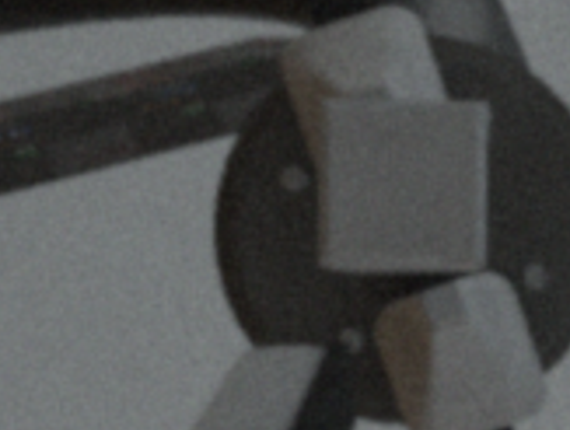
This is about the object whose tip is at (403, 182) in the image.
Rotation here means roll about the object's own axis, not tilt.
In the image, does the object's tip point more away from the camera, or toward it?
toward

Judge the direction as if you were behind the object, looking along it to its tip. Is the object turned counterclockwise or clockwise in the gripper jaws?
counterclockwise

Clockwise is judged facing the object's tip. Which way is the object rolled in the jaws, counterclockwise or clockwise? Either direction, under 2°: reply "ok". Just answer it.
clockwise
